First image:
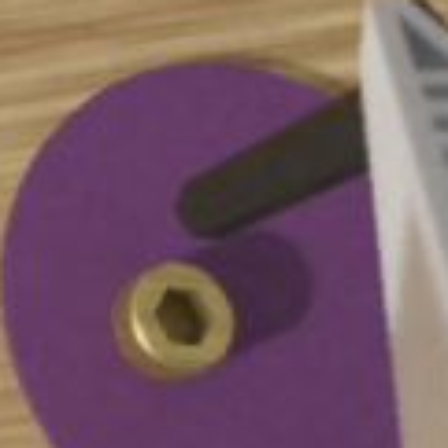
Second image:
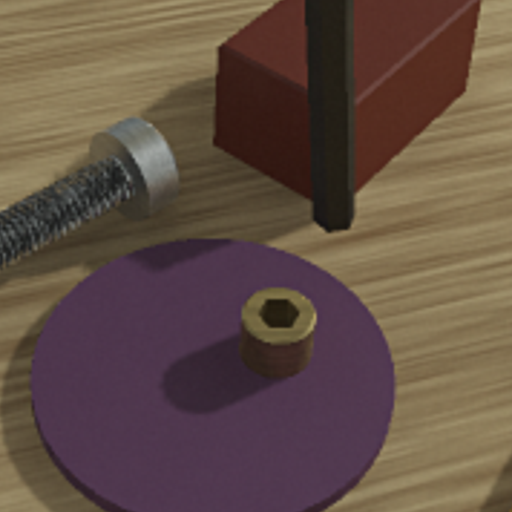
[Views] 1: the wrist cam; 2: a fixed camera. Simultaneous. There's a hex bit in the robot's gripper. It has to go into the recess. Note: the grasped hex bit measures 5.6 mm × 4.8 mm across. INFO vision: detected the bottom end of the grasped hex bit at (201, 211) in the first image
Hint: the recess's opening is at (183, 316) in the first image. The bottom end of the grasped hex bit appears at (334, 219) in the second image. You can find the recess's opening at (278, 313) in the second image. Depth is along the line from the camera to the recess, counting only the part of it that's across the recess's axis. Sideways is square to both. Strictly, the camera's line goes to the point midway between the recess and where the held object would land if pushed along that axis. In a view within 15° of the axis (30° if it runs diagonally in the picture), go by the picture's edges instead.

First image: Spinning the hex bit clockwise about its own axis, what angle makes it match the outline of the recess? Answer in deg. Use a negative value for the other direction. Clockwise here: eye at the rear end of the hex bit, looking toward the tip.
5
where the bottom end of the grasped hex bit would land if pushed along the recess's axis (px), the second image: (320, 342)
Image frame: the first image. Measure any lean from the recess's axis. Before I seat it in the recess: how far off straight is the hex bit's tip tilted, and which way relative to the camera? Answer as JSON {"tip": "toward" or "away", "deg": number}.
{"tip": "toward", "deg": 6}
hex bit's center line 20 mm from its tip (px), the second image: (331, 104)
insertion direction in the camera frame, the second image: [-0.06, 0.78, 0.62]
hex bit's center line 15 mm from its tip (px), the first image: (275, 173)
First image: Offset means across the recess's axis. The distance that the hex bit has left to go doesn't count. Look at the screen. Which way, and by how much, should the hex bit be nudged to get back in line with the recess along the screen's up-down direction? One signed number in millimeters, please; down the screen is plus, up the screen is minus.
+7.3 mm
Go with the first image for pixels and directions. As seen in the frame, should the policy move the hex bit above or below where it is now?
Below
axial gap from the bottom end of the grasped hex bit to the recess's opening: 23.8 mm
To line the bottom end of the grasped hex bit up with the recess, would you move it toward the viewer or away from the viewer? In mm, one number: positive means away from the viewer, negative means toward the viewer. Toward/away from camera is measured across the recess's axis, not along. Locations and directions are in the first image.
1.8
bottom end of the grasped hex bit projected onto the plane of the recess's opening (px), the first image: (130, 254)
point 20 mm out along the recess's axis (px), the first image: (249, 287)
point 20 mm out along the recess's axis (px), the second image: (288, 210)
